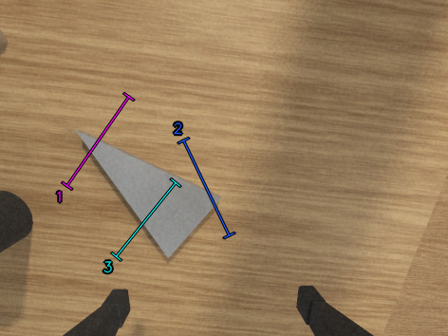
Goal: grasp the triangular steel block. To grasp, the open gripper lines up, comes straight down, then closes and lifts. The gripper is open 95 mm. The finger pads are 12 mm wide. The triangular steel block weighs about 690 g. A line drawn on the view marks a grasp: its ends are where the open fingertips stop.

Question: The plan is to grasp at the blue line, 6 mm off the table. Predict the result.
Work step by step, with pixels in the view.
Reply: Open fingertips: (183, 140) and (229, 235)
Way in: clear.
The fingers overlap it by 12 mm from their tips.
They meet a corner or a slope.
That's too steep for friction to hold.
Answer: It slips out as the fingers close.
